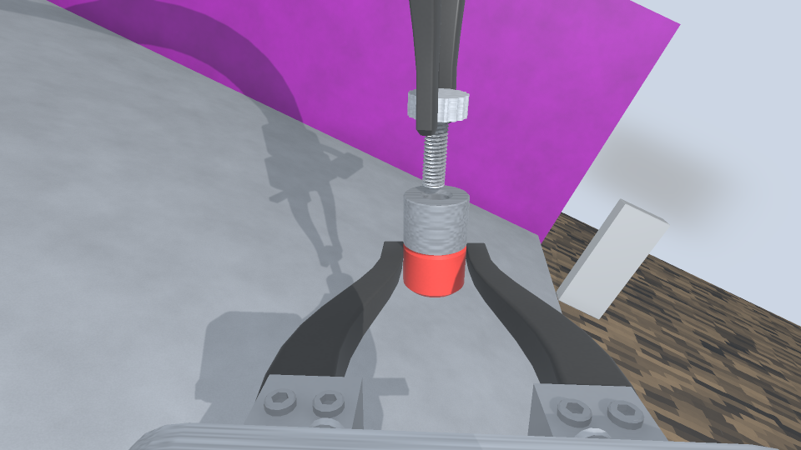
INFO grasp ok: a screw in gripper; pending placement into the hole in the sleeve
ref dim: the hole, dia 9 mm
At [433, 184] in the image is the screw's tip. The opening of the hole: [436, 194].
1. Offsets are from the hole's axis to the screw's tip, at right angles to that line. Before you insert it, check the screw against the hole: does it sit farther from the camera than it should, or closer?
Farther

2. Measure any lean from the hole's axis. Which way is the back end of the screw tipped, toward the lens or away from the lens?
Toward the lens

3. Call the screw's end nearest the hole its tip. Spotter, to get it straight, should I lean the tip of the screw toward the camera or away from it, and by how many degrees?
Toward the camera, 3°
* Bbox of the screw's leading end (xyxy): [422, 180, 444, 188]
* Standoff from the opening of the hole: 2.8 mm
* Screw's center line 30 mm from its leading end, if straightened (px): [436, 94]
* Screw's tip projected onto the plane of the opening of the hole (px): [433, 192]
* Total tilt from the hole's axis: 3°
